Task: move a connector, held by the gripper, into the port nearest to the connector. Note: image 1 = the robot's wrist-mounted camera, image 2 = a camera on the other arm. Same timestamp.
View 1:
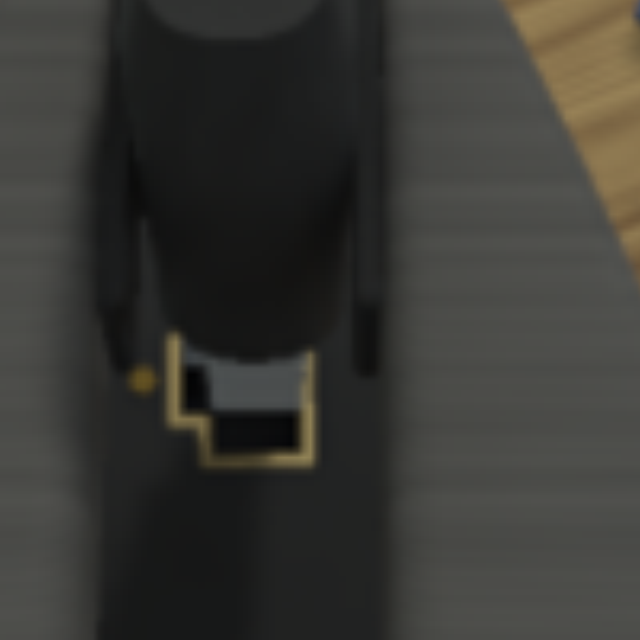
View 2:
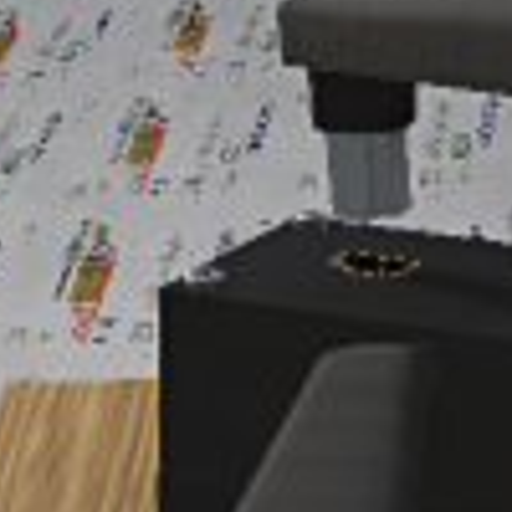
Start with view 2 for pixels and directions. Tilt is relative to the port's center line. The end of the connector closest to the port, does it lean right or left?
It leans right.
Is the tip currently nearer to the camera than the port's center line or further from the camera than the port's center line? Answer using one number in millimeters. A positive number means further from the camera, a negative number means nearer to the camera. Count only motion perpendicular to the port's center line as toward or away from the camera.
0
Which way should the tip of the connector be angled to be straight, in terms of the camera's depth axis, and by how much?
Toward the camera, 3°
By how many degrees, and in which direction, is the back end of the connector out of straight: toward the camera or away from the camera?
3°, toward the camera
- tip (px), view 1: (260, 336)
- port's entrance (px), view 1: (254, 380)
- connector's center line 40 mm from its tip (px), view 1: (242, 50)
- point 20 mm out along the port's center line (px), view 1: (272, 293)
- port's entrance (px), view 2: (374, 263)
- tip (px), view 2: (372, 212)
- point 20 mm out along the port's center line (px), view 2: (379, 146)
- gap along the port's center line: 9 mm
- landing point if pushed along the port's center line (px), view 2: (370, 262)
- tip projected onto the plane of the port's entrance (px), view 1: (252, 371)
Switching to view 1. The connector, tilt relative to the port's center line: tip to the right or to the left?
right
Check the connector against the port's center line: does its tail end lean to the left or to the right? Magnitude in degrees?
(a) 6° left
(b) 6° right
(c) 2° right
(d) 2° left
a
